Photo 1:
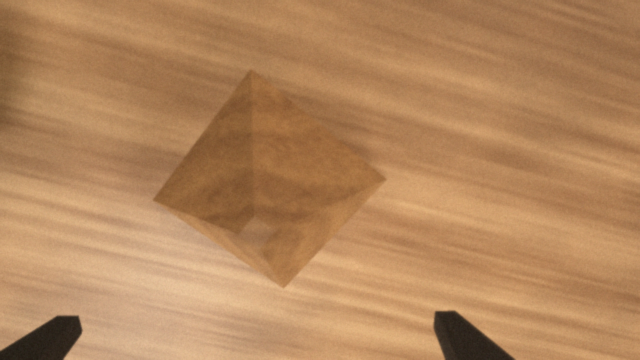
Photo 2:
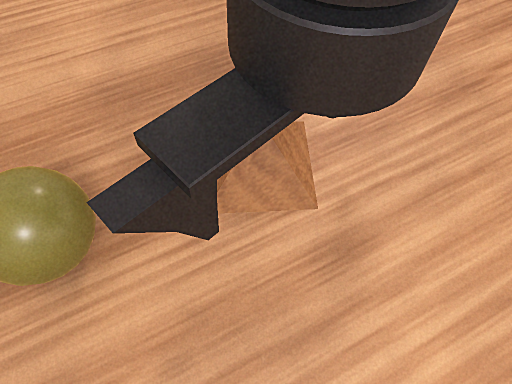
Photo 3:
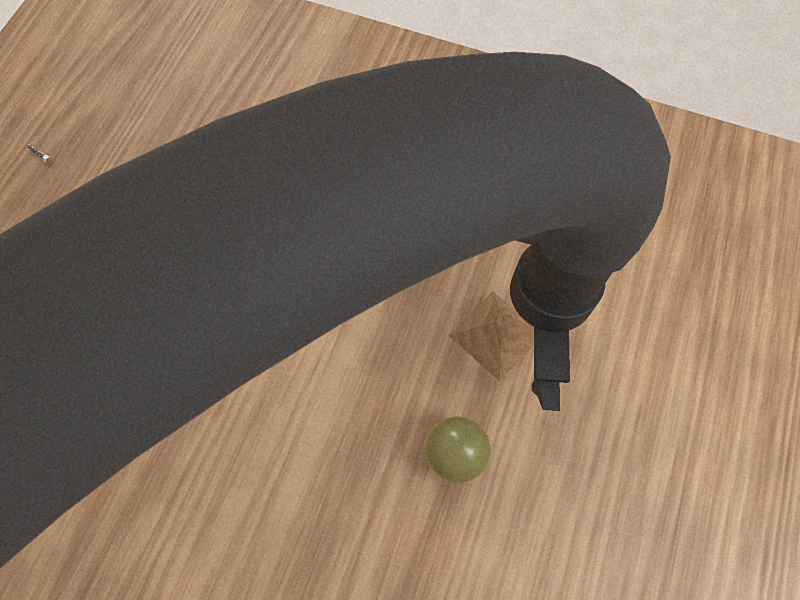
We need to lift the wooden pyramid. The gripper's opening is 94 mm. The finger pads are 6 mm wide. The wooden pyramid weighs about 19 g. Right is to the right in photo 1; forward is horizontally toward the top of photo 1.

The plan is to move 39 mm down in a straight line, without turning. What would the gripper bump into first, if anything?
The table
